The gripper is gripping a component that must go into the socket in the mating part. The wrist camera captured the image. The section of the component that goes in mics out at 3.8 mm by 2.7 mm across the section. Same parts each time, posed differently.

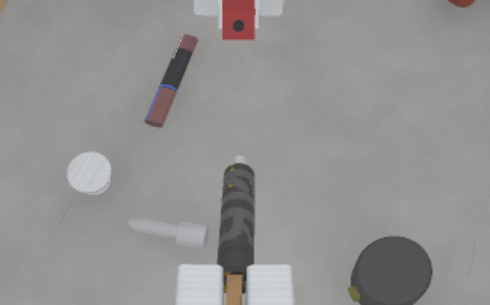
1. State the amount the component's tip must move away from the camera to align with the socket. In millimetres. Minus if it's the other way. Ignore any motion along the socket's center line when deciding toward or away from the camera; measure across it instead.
-2

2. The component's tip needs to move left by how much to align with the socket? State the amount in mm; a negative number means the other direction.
0

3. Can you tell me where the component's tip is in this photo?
[239, 160]

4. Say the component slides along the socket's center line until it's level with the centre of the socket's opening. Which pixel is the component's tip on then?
[238, 29]

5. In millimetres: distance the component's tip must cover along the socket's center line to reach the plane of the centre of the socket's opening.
53 mm

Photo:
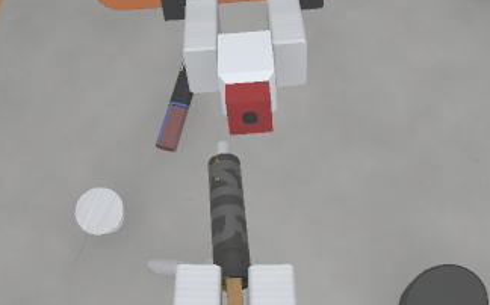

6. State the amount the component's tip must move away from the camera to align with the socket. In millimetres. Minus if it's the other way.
-7

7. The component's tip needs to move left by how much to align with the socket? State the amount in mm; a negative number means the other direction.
-6

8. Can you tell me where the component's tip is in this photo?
[222, 145]

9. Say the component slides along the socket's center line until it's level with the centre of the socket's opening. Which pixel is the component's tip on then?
[222, 137]

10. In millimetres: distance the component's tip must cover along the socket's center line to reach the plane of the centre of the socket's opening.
2 mm

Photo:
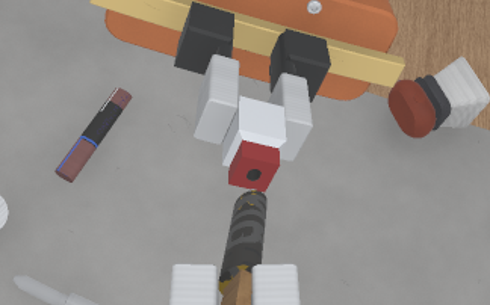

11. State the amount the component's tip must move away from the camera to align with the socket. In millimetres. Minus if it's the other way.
-2

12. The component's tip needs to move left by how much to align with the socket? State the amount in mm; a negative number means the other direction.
0

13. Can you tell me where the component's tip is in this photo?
[252, 194]

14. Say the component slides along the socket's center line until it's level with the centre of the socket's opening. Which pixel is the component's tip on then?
[252, 179]

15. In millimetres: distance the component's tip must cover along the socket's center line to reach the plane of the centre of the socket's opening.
5 mm

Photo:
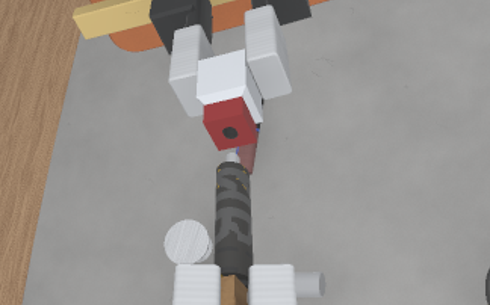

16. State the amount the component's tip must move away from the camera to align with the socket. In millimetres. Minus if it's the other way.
-1

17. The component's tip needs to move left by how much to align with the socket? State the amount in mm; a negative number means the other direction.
1

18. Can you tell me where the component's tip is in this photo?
[232, 157]

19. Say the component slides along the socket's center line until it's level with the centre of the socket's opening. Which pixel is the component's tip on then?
[232, 137]

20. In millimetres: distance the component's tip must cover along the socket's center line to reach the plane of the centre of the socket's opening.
7 mm

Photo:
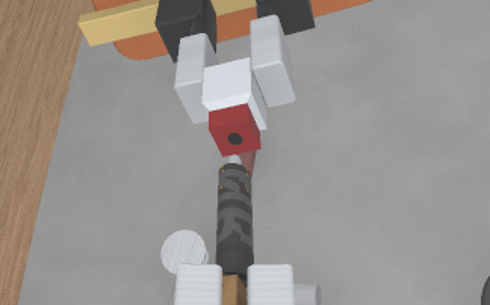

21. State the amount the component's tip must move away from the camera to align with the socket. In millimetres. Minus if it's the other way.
0

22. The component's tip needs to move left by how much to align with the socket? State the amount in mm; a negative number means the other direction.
0

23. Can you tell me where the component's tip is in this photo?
[234, 159]

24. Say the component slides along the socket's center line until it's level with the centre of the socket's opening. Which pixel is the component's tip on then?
[234, 139]

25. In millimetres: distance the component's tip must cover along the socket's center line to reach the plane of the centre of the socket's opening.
7 mm

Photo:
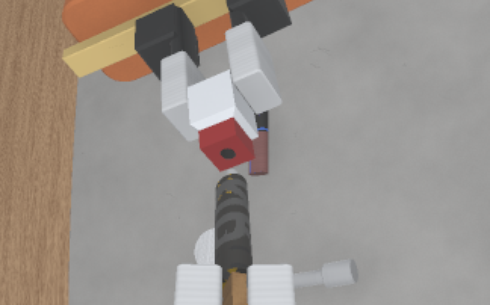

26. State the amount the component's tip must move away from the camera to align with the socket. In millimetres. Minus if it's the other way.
0

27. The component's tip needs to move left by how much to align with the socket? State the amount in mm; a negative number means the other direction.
0

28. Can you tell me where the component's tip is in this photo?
[230, 174]

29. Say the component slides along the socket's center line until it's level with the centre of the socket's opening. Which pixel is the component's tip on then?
[228, 154]

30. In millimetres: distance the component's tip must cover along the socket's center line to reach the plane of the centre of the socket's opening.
7 mm

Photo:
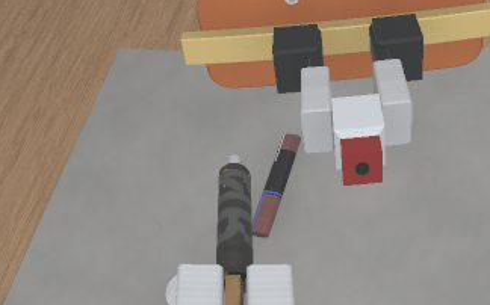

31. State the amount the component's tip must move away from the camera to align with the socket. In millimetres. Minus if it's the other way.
8

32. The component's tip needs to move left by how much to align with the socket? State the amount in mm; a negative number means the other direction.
-31

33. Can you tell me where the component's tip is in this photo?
[234, 159]

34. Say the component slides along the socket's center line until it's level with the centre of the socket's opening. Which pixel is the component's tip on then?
[236, 147]

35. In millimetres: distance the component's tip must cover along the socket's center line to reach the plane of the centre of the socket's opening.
5 mm

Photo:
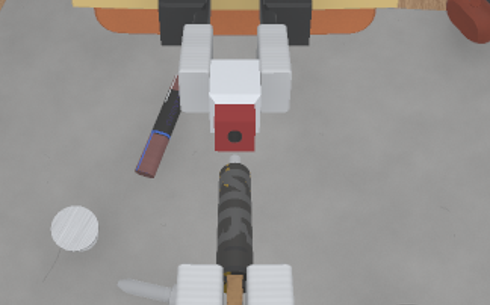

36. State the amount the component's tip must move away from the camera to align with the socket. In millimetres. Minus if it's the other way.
0

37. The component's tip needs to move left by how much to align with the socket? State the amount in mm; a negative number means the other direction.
0

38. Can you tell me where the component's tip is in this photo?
[234, 159]

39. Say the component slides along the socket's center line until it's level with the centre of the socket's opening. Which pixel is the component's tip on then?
[234, 136]

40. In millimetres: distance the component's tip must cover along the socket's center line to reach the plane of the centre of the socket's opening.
8 mm
